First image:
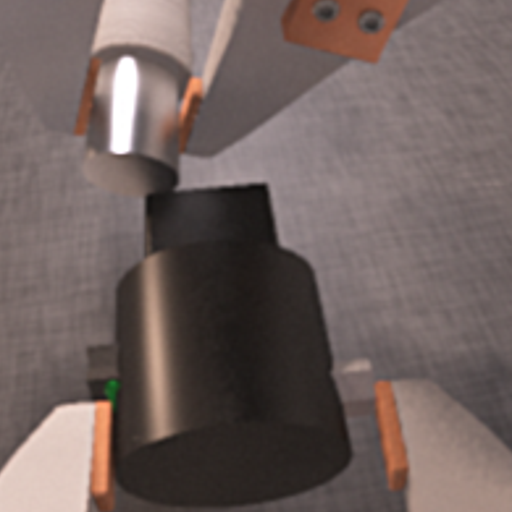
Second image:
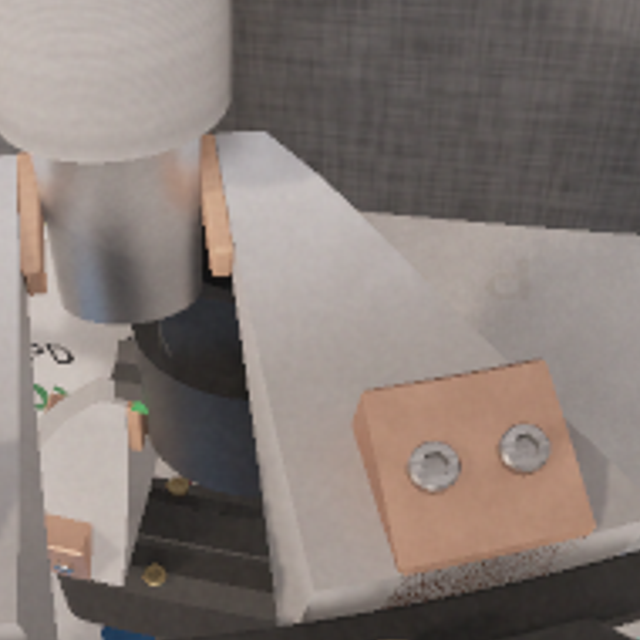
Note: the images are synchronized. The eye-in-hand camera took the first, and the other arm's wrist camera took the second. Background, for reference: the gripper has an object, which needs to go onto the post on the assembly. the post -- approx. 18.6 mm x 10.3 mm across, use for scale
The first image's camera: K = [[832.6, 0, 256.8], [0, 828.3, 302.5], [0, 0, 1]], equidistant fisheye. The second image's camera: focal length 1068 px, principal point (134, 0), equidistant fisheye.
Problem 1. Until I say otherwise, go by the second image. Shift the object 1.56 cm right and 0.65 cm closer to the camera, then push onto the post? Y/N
No. That move goes the wrong way. Turn the object 19 degrees clockwise, as seen from its tail end. Move the object 1.56 cm left and 0.65 cm closer to the camera. Then guide it straight on.

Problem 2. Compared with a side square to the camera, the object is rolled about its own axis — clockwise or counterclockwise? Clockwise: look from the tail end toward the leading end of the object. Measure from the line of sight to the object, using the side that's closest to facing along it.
counterclockwise
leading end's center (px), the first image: (208, 216)
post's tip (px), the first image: (131, 174)
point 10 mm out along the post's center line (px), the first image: (129, 209)
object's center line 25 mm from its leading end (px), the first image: (218, 312)
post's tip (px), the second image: (130, 290)
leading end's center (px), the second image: (248, 256)
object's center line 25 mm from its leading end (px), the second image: (247, 349)
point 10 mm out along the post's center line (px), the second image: (134, 330)
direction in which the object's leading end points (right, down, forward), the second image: [-0.08, -0.75, -0.65]
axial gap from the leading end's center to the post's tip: 0.22 cm
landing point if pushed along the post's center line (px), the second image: (248, 247)
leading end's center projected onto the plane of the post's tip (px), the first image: (208, 209)
